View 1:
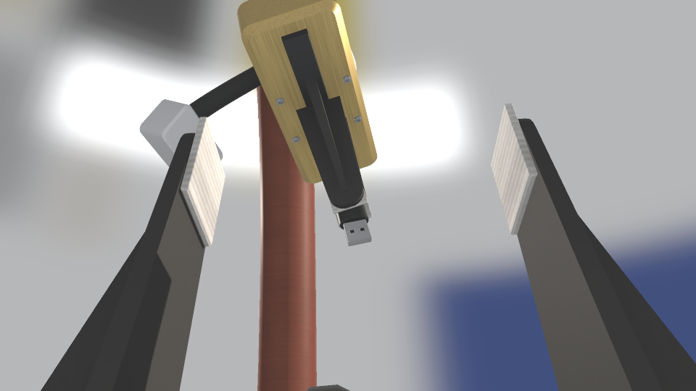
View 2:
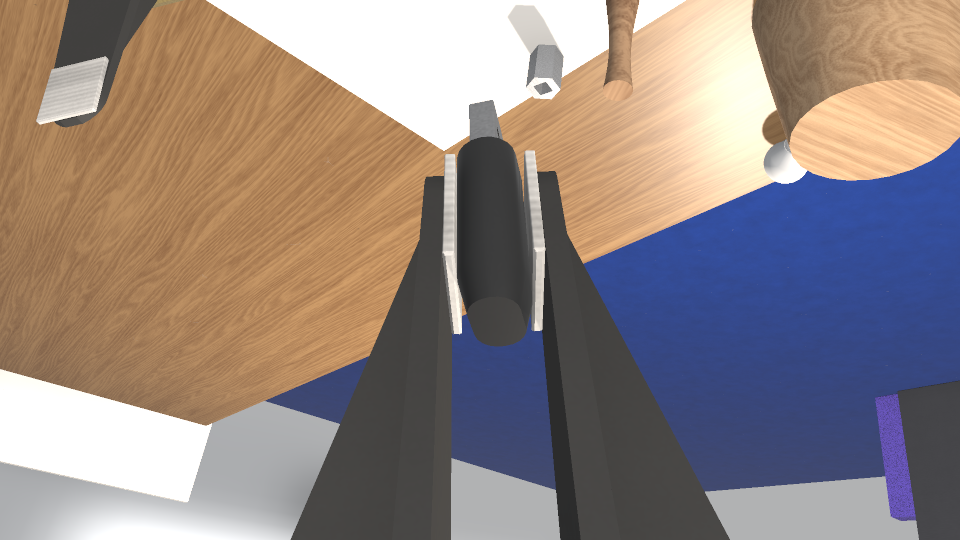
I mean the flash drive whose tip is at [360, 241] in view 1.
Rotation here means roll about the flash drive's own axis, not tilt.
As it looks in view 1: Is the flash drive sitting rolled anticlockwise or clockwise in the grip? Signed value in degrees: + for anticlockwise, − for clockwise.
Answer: -10

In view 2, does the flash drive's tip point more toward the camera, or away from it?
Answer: away
